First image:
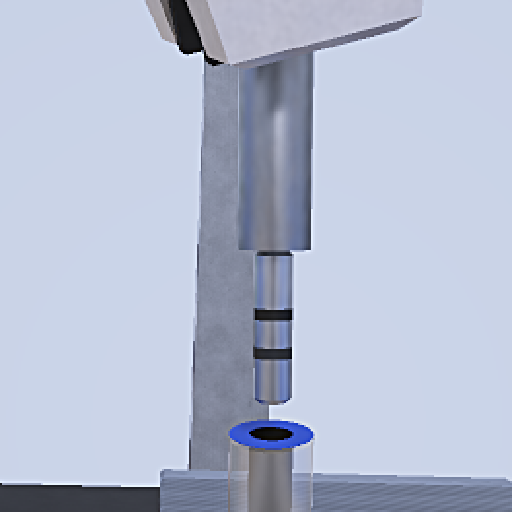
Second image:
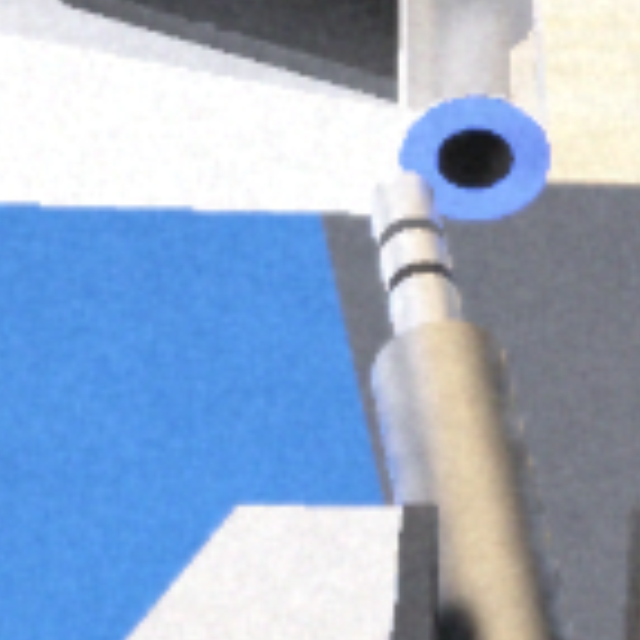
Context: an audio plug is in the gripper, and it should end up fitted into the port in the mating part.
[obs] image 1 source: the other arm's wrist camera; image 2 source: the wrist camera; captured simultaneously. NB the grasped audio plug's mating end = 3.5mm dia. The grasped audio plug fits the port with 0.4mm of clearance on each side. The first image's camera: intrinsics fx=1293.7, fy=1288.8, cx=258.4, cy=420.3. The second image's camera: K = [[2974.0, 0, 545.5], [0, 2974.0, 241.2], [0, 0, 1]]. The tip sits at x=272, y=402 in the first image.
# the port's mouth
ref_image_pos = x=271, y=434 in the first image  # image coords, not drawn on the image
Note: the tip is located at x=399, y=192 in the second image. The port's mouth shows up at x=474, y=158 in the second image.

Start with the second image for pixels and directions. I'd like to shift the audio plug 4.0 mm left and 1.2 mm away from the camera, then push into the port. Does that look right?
No. That move goes the wrong way. Swing the audio plug's tail end 8° left and 2° towards the camera, pivoting on its tip. Shift the audio plug 4.0 mm right and 1.2 mm away from the camera. Then push it straight in.
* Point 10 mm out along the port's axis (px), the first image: x=273, y=333
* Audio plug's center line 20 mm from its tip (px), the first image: x=274, y=181
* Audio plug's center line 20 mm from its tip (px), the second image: x=458, y=456
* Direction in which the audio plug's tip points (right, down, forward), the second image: [-0.17, -0.64, 0.75]
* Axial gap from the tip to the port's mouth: 4.5 mm
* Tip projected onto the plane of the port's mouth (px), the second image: x=400, y=141
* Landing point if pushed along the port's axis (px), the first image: x=271, y=449
